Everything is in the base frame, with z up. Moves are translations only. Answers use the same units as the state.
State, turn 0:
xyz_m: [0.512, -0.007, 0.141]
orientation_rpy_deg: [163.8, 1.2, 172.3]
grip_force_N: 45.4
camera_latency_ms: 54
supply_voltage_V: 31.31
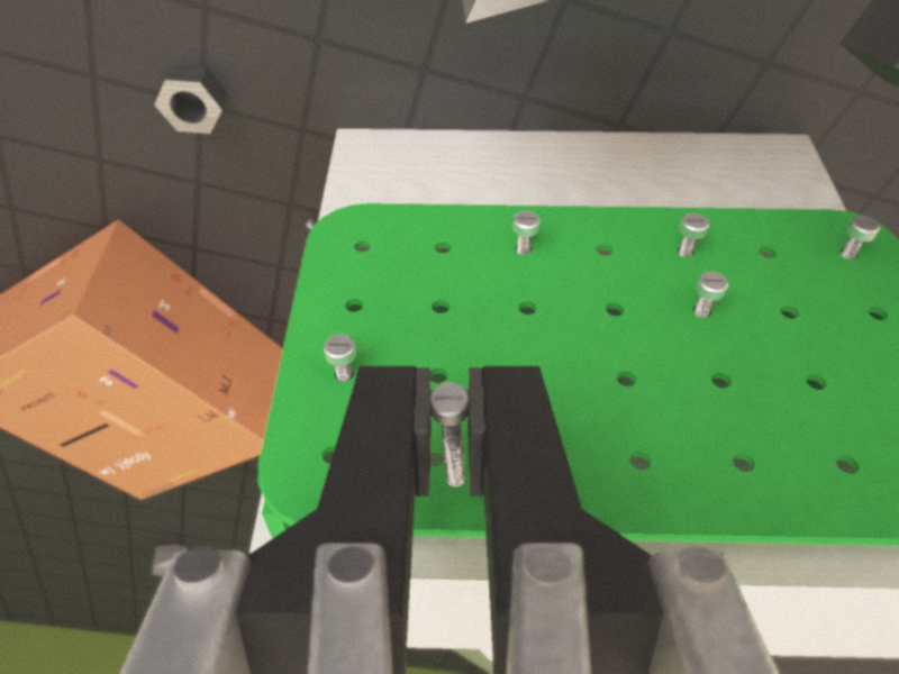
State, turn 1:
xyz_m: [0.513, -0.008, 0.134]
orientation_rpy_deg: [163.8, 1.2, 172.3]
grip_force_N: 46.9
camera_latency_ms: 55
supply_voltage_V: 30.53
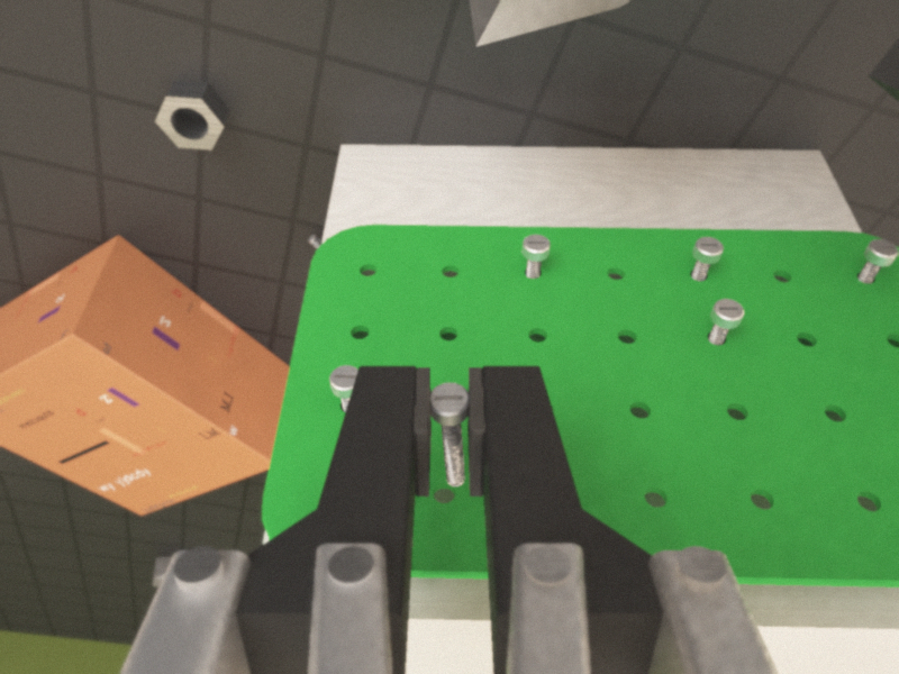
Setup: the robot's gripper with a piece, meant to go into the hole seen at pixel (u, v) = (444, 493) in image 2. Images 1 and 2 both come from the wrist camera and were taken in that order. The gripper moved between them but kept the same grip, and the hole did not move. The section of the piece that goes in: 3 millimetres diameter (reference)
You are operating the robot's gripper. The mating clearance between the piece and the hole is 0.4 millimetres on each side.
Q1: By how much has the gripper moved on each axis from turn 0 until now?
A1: [0.001, -0.001, -0.007]
